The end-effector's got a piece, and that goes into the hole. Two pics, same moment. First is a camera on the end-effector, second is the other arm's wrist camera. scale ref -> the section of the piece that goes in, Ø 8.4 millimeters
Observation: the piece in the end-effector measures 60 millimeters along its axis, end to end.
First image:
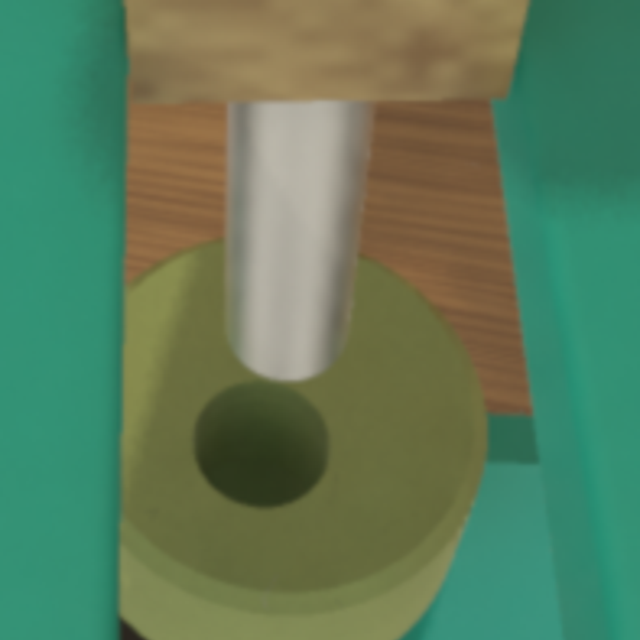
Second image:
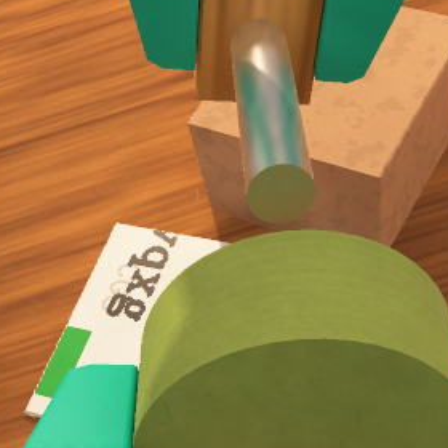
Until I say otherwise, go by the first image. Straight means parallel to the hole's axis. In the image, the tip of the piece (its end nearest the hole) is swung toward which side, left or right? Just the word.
right
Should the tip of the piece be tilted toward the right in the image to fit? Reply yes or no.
no
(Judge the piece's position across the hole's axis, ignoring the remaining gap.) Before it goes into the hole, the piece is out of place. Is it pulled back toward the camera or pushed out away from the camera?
Pulled back
